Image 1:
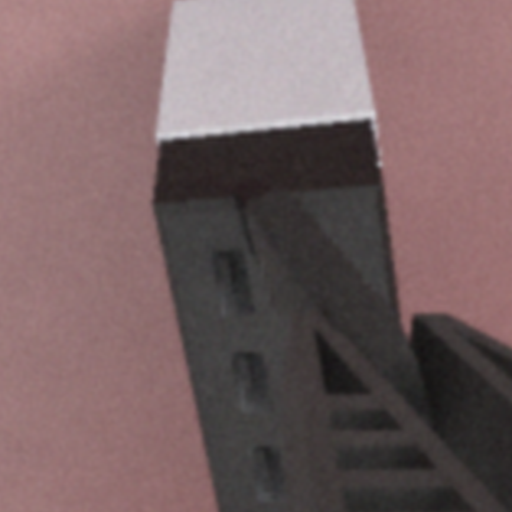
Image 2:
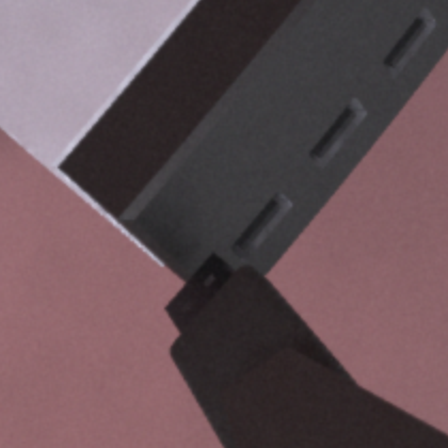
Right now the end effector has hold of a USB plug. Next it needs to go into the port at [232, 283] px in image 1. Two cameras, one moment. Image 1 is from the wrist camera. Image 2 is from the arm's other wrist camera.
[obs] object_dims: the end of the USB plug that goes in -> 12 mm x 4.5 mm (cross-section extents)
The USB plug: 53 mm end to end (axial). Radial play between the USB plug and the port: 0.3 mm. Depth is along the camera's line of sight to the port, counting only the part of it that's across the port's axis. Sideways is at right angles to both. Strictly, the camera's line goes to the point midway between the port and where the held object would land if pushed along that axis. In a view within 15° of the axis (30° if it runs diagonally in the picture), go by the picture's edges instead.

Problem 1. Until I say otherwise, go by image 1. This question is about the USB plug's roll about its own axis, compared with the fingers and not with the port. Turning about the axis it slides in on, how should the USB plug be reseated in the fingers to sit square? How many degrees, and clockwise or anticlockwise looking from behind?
19 degrees clockwise
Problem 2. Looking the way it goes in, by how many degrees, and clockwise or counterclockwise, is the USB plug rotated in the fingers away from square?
It's rotated 19° counterclockwise away from square.
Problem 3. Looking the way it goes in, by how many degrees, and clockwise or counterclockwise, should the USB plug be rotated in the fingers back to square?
It should be rotated 19° clockwise back to square.
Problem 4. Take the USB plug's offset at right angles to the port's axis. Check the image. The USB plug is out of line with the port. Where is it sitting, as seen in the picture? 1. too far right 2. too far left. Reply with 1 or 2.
1
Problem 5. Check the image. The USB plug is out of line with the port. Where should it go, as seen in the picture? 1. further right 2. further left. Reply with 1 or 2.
2
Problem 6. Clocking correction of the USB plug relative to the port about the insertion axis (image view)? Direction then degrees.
CW 5 deg
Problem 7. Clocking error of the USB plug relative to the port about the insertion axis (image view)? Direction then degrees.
CCW 5 deg
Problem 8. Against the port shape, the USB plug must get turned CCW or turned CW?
CW
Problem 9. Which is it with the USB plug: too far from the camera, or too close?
Too close to the camera, 15 mm.
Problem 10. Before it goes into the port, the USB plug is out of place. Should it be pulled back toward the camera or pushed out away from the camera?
Pushed out
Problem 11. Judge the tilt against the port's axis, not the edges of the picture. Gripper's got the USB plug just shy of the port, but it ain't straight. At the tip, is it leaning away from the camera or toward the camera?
Away
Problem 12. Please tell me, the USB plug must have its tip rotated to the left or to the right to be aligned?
To the right.
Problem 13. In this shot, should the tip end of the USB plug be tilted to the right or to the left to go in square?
It should be tilted to the right.
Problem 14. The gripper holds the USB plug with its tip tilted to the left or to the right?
The tip is tilted to the left.
